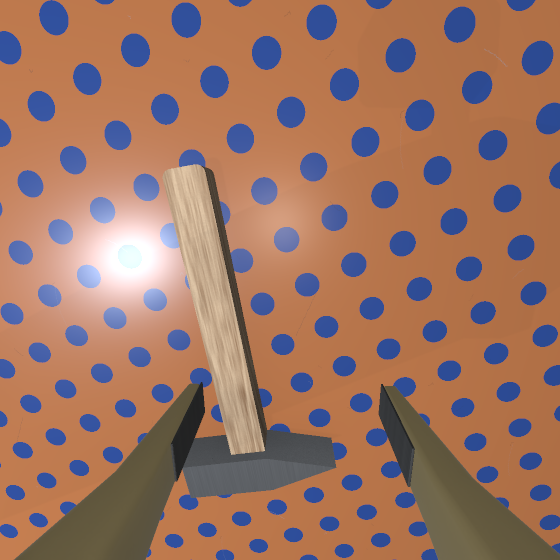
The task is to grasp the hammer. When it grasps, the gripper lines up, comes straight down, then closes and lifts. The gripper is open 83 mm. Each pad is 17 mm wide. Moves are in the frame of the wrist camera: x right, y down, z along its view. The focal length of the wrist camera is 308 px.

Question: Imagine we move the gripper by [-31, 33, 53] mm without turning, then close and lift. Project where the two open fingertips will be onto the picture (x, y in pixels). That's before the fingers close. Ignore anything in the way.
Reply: [177, 415] and [304, 417]

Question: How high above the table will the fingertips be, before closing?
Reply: 13 mm

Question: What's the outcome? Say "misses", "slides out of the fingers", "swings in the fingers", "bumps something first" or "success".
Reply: success

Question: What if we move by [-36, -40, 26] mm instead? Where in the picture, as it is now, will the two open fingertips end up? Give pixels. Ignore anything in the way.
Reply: [151, 308] and [299, 308]

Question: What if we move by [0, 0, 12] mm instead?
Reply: [209, 388] and [372, 390]

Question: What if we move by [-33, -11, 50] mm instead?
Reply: [171, 349] and [301, 350]

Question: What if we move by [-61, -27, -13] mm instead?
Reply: [57, 345] and [247, 346]

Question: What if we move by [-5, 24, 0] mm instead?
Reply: [194, 446] and [369, 449]

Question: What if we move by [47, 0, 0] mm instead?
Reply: [302, 397] and [480, 399]

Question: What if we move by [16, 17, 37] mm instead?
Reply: [245, 402] and [386, 404]
